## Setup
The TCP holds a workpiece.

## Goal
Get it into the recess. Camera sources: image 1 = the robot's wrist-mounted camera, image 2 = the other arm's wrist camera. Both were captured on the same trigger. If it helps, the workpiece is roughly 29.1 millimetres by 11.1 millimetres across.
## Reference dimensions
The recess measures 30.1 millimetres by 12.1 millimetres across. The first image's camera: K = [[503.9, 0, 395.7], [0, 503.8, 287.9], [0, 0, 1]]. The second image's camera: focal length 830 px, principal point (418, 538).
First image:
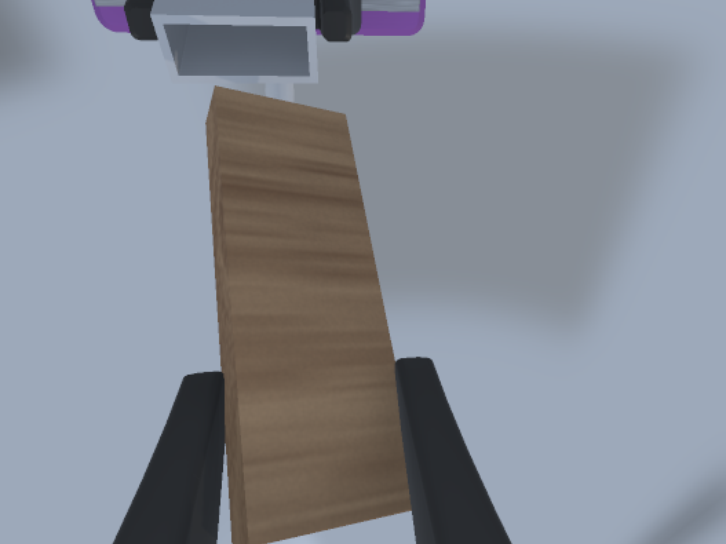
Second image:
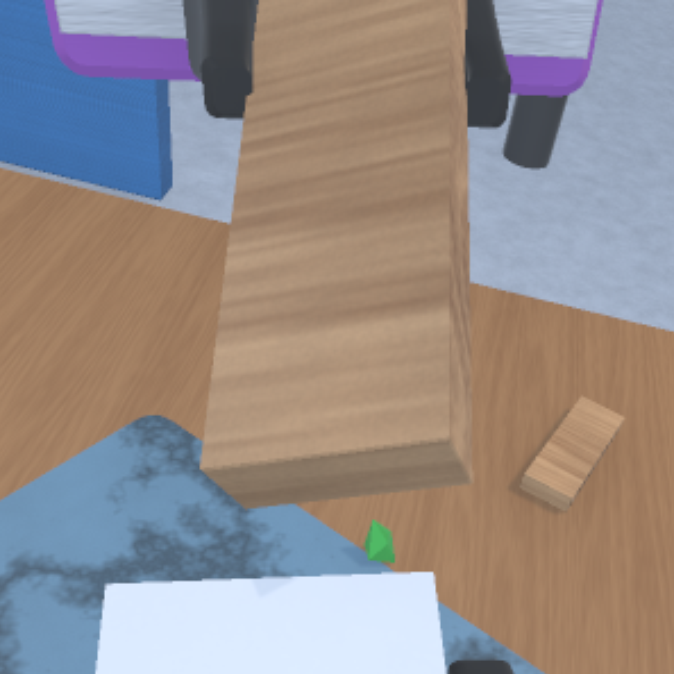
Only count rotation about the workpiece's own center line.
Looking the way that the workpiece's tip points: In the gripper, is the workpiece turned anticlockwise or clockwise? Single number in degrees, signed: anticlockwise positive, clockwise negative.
-22
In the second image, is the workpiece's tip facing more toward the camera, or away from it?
Toward
